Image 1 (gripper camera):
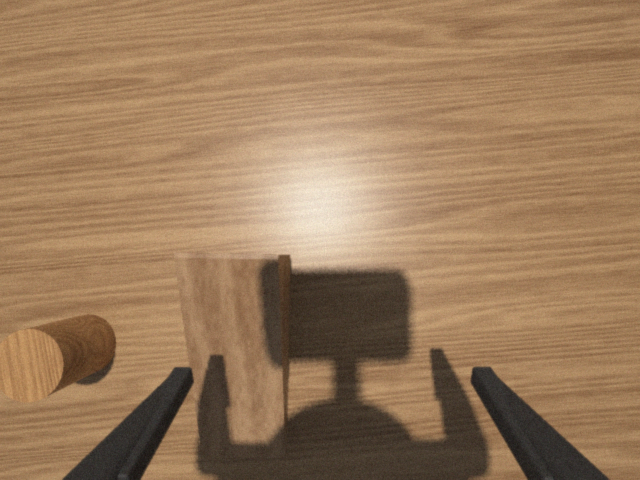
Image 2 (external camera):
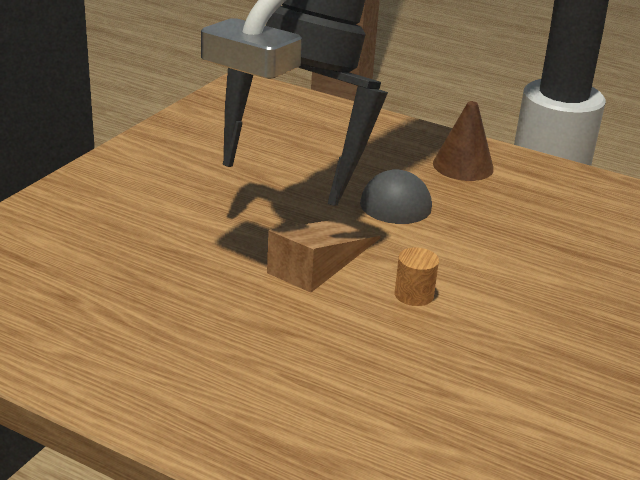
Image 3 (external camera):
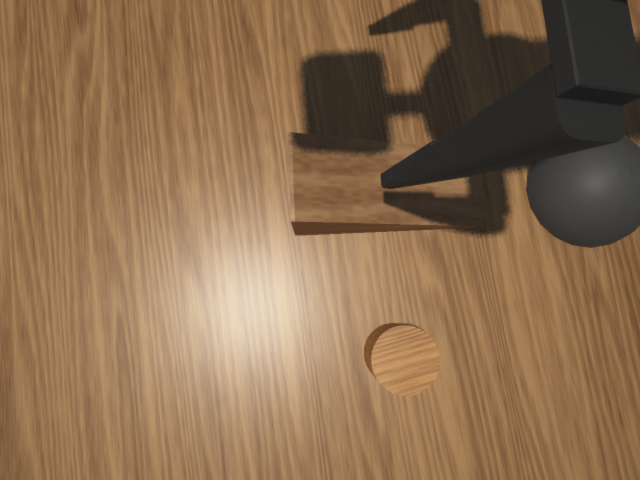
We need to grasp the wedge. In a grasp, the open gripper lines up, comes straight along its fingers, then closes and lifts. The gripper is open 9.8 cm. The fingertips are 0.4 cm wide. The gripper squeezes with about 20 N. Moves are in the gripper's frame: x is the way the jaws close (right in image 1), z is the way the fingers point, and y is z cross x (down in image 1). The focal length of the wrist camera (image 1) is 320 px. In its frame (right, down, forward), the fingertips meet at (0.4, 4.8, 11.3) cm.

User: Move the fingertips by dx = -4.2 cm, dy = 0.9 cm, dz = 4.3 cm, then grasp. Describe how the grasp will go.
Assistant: It's held firmly, and lifts cleanly.

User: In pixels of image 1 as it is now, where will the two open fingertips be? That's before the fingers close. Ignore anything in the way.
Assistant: (146, 330) and (344, 329)

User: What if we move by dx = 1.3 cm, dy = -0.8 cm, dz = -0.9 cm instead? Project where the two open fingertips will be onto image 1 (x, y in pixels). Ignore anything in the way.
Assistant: (219, 373) and (529, 373)
